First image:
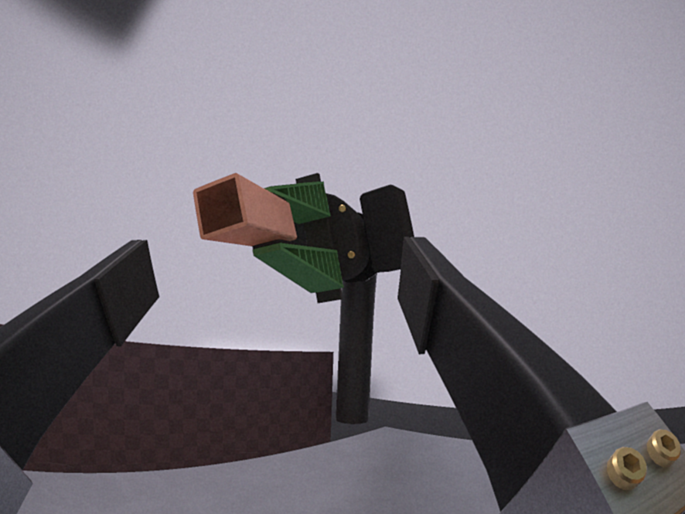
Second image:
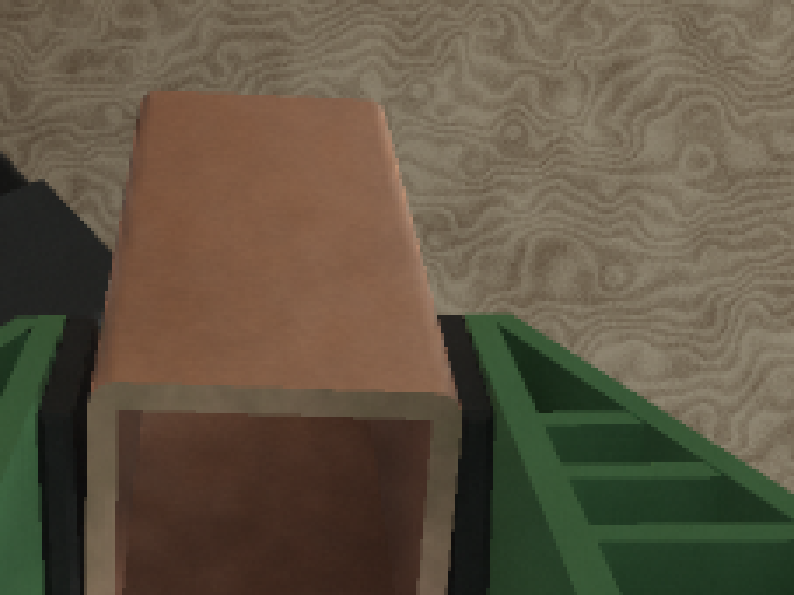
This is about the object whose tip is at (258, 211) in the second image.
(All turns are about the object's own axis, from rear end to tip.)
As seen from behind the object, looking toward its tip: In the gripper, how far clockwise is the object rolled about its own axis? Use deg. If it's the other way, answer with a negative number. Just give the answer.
+3

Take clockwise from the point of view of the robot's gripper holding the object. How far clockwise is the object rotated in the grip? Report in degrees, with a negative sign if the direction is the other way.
+3

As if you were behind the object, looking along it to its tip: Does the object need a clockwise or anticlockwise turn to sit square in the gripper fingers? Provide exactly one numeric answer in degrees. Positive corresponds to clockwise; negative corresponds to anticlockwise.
-3

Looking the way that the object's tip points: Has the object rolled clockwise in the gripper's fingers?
yes

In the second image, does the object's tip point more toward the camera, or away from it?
away
